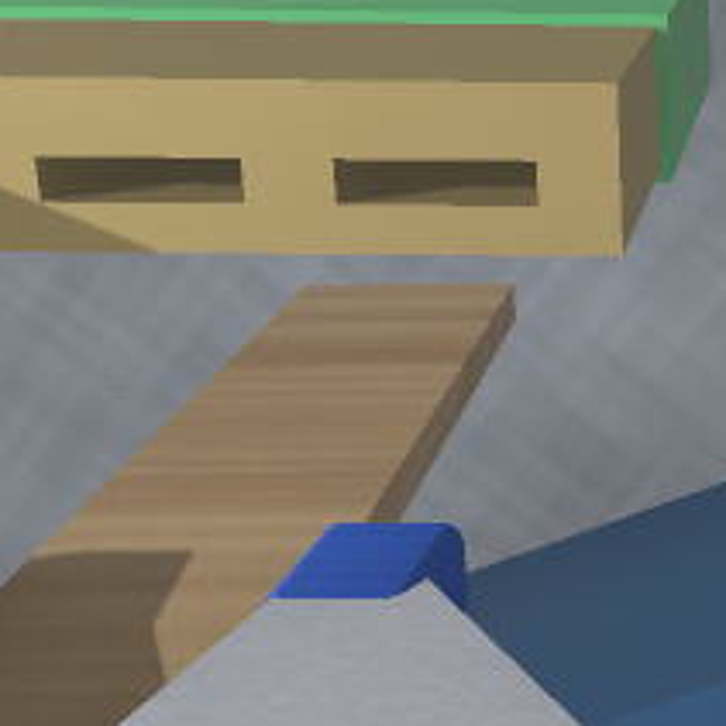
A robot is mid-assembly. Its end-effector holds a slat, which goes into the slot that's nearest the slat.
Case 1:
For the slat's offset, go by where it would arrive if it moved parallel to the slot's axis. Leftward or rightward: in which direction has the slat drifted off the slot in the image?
Rightward

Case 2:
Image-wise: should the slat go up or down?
Up
